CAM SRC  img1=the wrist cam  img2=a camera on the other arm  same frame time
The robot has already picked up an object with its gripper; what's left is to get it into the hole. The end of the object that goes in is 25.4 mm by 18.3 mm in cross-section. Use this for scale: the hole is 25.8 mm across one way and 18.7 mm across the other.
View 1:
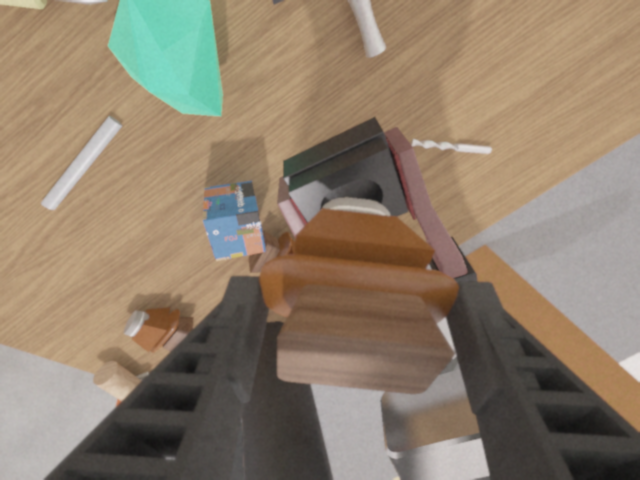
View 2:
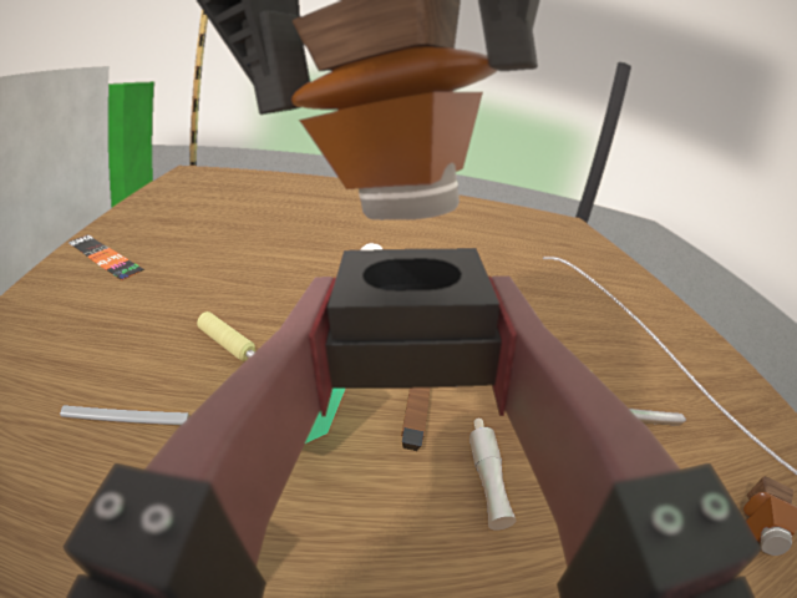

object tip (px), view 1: (354, 219)
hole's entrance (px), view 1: (351, 203)
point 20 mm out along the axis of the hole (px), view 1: (361, 237)
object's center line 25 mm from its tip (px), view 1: (355, 272)
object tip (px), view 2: (410, 210)
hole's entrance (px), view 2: (412, 273)
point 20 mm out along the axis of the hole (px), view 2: (411, 198)
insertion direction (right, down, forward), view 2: [0.02, 0.86, 0.50]
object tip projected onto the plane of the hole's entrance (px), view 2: (411, 265)
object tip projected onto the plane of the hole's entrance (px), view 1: (347, 194)

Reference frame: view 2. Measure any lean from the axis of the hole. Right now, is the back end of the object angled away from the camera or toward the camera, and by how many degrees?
Away from the camera, 4.5 degrees

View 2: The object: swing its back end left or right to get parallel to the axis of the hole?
right

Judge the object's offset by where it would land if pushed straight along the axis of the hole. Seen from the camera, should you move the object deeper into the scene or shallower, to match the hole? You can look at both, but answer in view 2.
Shallower

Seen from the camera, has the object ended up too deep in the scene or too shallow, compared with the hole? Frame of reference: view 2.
Too deep

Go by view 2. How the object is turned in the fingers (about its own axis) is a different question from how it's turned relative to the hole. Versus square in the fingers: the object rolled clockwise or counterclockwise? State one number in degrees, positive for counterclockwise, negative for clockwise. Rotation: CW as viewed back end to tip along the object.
-7.5

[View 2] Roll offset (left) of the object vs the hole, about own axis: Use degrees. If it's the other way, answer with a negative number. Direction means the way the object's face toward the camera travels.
30.1

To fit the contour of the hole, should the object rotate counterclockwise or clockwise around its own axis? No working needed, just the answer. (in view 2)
counterclockwise
